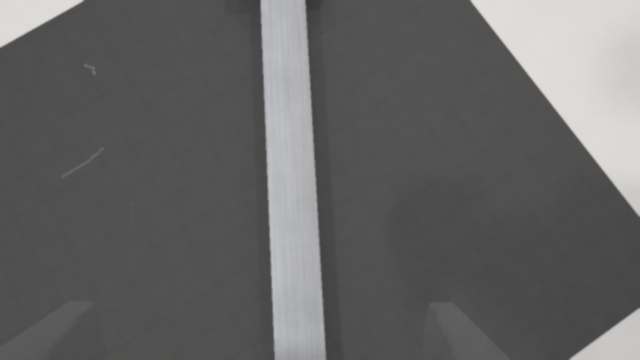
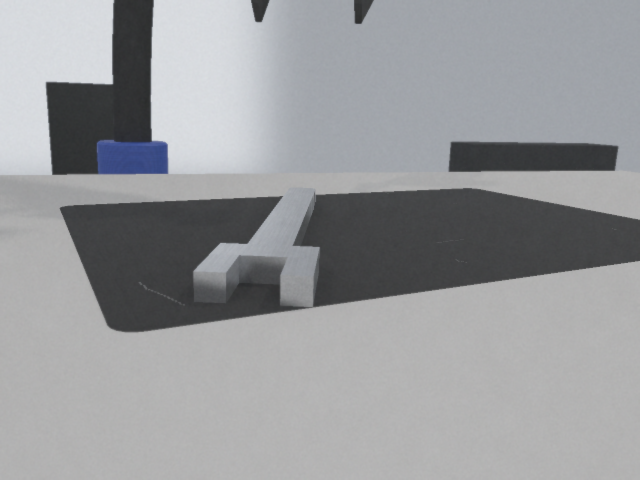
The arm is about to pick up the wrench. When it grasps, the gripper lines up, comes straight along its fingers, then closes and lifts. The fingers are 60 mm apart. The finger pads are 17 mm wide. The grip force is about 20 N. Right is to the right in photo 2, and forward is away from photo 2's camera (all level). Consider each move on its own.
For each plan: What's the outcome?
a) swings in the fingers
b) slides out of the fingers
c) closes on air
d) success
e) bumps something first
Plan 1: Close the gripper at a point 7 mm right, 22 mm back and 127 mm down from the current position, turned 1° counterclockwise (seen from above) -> e
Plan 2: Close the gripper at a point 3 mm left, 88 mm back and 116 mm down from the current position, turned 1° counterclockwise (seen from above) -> d
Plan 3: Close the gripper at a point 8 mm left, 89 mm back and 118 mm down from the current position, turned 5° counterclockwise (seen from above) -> d
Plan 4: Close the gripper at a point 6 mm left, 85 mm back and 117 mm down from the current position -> d
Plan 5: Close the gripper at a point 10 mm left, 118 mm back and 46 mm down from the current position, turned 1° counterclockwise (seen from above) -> c
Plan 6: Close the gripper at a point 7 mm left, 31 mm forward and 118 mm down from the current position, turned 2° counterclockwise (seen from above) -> a
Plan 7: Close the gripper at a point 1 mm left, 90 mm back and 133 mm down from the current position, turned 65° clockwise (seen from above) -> e
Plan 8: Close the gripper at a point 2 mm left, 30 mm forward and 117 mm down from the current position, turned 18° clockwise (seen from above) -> a
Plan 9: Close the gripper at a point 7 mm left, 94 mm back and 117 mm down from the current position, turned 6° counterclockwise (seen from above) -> d
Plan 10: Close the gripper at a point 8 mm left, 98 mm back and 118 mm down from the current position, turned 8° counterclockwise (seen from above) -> d
